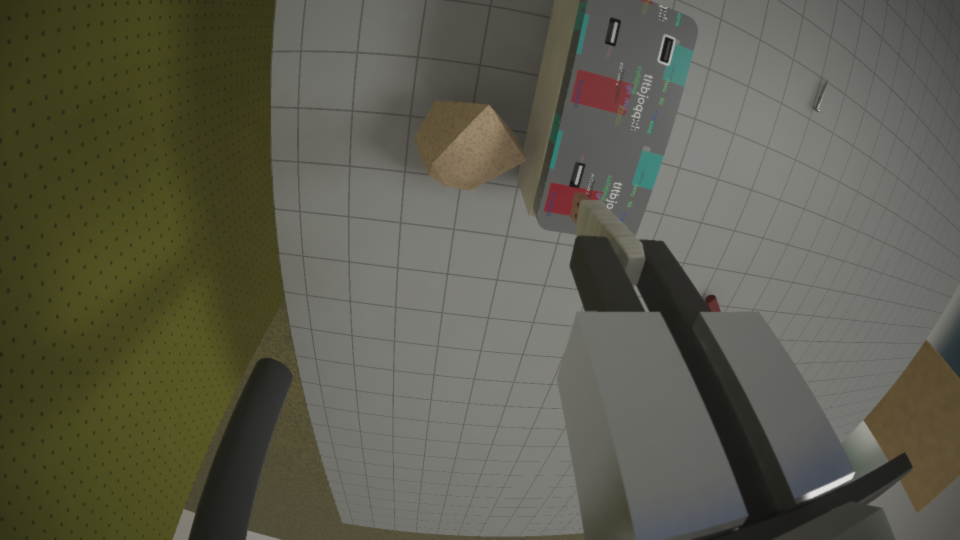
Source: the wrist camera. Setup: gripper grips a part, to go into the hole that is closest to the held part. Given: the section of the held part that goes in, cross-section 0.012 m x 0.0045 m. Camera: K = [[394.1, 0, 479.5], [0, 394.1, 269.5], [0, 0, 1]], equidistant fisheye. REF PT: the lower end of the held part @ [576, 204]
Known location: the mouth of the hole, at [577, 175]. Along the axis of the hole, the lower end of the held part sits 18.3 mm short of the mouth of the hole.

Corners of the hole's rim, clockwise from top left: [575, 161], [585, 163], [578, 188], [568, 186]
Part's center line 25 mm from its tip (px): [600, 231]
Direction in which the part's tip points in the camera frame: [-0.16, -0.55, 0.82]
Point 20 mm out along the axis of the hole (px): [588, 190]
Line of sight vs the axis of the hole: 24 deg
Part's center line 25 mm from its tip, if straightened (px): [592, 230]
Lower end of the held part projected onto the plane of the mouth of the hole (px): [567, 189]
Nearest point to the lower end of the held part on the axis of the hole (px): [587, 189]
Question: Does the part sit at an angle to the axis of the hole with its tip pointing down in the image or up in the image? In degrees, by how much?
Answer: 1 deg up
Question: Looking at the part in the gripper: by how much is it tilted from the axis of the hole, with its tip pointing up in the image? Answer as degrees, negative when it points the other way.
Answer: 1
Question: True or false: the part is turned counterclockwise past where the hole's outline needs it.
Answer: True
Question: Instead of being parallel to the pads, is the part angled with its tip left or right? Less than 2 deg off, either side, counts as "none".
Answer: Left
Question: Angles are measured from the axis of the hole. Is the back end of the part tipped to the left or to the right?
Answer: right
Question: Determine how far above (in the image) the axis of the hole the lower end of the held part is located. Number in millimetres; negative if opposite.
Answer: -7.5
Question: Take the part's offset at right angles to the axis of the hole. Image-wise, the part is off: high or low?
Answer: Low
